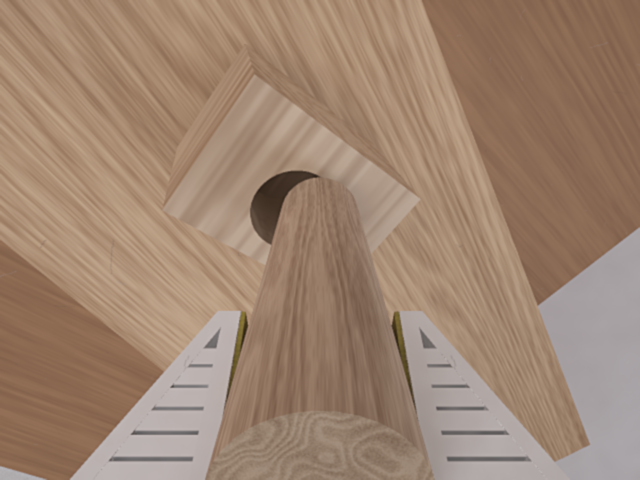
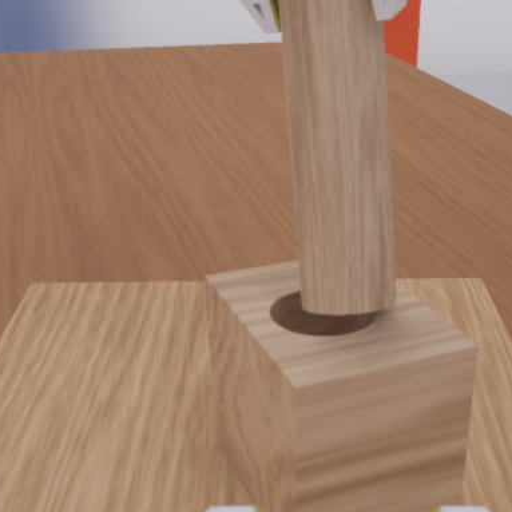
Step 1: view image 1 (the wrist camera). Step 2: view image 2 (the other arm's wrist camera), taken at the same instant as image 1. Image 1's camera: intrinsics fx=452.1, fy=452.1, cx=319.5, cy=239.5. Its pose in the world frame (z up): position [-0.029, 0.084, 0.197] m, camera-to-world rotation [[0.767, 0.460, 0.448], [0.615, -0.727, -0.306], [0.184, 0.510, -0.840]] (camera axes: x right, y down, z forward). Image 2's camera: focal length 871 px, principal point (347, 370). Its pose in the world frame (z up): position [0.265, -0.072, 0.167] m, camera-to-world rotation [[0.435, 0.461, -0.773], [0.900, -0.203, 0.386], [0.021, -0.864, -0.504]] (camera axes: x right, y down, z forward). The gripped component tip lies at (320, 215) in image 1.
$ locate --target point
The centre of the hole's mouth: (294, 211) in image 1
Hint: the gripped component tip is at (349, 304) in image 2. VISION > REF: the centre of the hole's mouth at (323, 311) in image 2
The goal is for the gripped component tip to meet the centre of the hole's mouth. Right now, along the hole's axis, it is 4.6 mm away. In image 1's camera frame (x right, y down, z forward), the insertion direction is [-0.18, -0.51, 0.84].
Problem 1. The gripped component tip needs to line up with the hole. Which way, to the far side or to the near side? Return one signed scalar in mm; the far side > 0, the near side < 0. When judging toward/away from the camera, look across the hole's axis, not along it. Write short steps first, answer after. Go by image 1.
Image 1: leading end at (320, 215), hole at (294, 211)
Image 2: leading end at (349, 304), hole at (323, 311)
Let g be the gap along the axis, d the offset away from image 1's camera, and s the offset to the right in image 1
s ≈ 8.7 mm
In image 1 it looks 4.1 mm out along the axis: 0.48 g + 0.88 d - 0.05 s = 4.1
In image 2 it looks 2.2 mm out along the axis: 0.9 g - 0.44 d - 0.08 s = 2.2
Solving: g = 4.5 mm, d = 2.7 mm
Answer: -2.7
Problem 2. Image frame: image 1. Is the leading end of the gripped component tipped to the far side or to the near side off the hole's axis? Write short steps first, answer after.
If it were straight, the gripped component would be seen about 30° from end-on
It's seen about 17° from end-on
Its rear end leans 30 - 17 = 13° to the near side, so its leading end points to the far side
Answer: Far side
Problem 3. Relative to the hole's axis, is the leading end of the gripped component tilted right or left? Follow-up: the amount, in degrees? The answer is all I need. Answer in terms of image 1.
Right, 7 degrees
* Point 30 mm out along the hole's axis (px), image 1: (307, 253)
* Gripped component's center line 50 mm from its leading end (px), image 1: (320, 268)
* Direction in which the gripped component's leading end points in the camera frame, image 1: [0.00, -0.35, 0.94]
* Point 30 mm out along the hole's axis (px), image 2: (324, 222)
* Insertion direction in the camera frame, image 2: [-0.02, 0.86, 0.50]
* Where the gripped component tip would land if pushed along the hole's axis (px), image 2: (349, 317)
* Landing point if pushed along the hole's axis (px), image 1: (317, 210)
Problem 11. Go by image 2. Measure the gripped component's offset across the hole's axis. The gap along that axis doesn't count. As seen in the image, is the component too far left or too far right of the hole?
Too far right
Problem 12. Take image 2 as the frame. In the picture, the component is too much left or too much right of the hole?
Too much right
